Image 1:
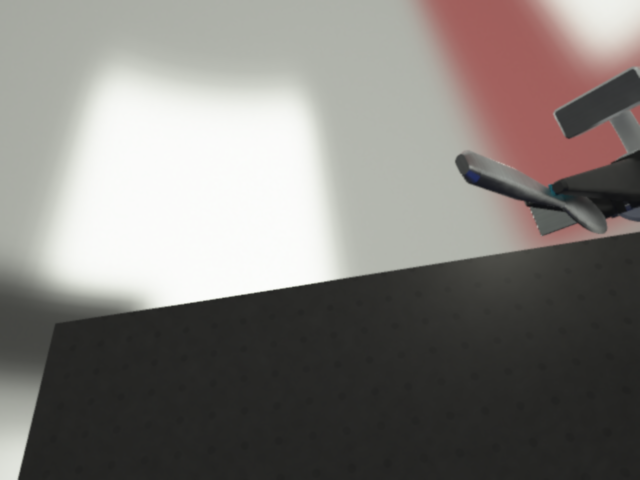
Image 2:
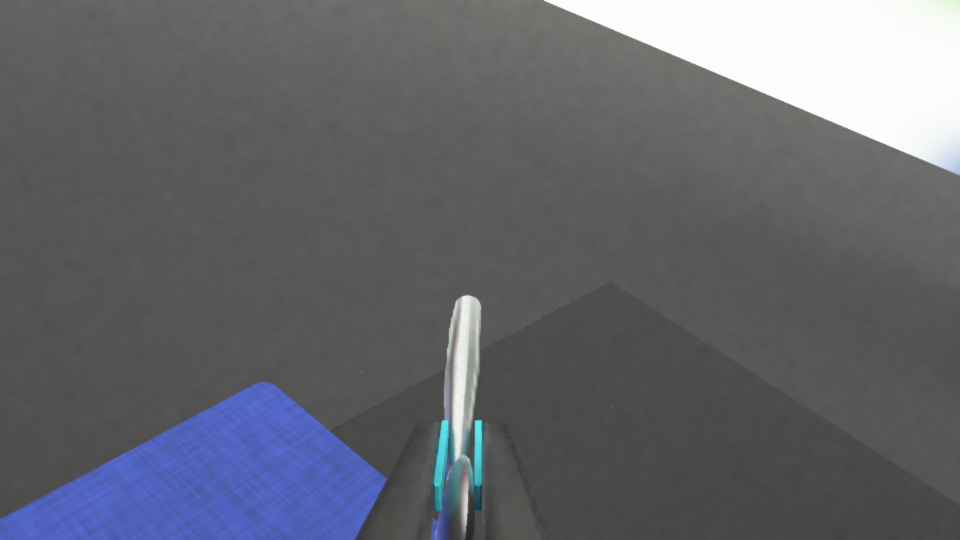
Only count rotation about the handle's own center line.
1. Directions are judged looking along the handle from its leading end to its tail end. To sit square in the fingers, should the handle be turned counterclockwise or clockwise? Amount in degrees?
Clockwise, 12.8°
